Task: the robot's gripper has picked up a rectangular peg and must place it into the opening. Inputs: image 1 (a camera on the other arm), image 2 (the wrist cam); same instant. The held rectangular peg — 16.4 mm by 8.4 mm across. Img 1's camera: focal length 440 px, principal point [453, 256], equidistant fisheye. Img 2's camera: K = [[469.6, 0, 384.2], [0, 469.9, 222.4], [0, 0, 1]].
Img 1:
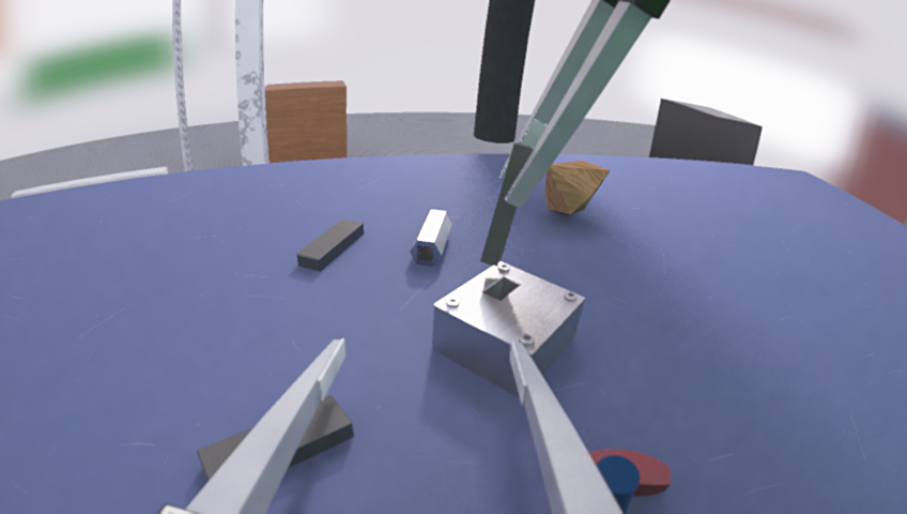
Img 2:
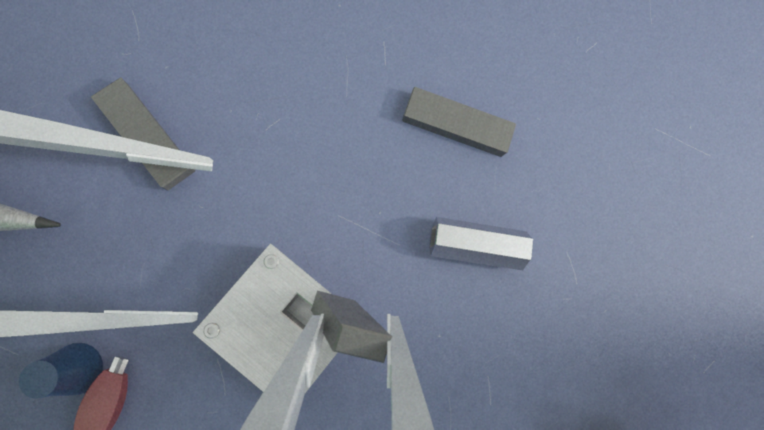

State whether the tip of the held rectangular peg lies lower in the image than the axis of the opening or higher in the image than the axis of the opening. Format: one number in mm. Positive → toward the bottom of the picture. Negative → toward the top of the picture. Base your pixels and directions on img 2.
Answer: -4.8
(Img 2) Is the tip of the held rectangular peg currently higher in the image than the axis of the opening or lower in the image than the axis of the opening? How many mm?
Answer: 4.8 mm higher
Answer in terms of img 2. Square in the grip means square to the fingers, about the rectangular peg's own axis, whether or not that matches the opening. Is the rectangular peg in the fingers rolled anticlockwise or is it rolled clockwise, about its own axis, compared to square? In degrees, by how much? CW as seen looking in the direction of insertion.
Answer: 17° clockwise
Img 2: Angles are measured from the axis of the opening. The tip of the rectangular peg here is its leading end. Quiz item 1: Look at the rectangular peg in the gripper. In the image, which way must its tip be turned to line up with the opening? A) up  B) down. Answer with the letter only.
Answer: B
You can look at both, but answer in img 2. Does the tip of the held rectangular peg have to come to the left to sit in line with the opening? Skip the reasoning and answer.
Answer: Yes
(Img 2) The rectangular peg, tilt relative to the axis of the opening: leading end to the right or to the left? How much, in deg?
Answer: 10° left
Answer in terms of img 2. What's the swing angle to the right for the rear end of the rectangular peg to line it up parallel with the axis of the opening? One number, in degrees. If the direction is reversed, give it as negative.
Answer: -10
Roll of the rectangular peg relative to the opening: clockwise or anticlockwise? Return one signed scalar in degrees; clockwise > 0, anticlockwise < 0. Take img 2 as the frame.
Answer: -23
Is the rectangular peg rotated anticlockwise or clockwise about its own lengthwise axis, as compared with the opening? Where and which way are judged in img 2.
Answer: Anticlockwise
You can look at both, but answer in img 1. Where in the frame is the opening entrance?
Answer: [501, 287]
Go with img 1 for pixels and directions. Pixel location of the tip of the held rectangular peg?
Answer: [491, 260]
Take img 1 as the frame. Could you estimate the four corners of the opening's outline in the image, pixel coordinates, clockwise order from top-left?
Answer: [482, 291], [503, 276], [520, 284], [500, 300]
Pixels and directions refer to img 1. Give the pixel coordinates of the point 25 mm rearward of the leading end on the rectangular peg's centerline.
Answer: [506, 209]
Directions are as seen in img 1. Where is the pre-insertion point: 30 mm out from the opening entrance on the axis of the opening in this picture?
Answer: [510, 228]
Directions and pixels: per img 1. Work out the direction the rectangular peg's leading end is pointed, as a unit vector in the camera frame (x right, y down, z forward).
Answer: [-0.25, 0.92, 0.30]
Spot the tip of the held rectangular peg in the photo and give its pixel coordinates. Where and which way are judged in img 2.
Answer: [332, 304]
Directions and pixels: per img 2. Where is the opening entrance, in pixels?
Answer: [305, 316]
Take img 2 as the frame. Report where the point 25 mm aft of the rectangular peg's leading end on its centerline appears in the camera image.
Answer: [344, 319]
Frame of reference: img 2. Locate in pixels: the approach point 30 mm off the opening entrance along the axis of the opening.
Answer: [299, 319]
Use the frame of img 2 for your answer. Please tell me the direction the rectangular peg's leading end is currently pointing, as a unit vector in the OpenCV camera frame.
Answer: [-0.27, -0.04, 0.96]
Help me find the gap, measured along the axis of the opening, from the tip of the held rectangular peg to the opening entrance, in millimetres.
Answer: 7.6
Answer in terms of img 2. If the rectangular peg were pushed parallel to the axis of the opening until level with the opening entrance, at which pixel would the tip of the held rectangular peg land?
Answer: [333, 304]
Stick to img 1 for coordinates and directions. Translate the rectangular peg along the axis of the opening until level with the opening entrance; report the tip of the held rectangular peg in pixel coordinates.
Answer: [489, 274]
